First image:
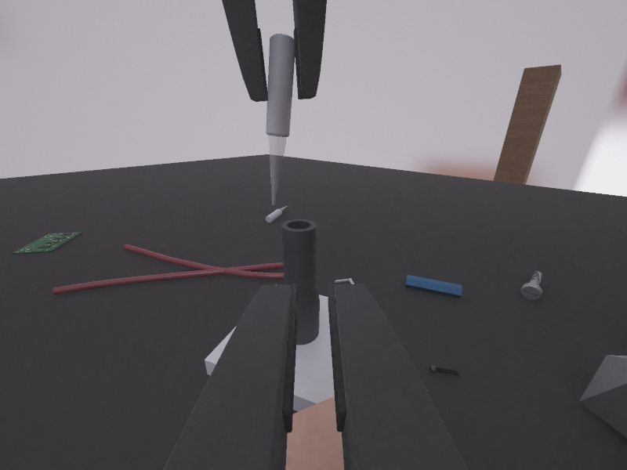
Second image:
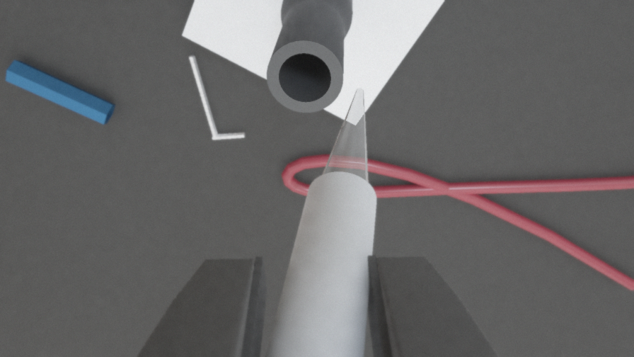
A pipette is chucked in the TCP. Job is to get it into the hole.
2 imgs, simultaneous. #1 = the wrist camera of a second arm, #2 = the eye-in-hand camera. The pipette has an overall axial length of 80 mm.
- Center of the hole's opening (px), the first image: [299, 224]
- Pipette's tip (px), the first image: [273, 204]
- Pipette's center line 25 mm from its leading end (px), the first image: [276, 159]
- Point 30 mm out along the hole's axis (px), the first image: [298, 175]
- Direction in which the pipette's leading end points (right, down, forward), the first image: [-0.10, 0.94, 0.31]
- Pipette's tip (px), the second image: [359, 91]
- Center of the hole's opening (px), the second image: [304, 78]
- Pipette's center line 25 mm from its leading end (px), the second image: [349, 154]
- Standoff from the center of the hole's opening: 14 mm
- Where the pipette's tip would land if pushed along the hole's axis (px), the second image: [358, 67]
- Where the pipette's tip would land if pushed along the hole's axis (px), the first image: [274, 227]
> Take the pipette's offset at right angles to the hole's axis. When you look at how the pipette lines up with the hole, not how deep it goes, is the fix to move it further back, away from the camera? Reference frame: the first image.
Yes
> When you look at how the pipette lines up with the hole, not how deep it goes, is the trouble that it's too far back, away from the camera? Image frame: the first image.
No
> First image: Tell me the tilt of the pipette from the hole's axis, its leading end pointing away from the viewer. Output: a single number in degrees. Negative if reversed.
-4
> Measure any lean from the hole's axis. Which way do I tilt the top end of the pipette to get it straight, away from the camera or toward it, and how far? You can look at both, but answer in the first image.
Toward the camera, 4 degrees
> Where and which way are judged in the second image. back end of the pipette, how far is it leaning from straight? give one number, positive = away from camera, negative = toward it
+4°
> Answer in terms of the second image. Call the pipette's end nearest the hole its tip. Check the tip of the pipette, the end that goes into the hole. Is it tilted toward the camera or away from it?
Toward the camera
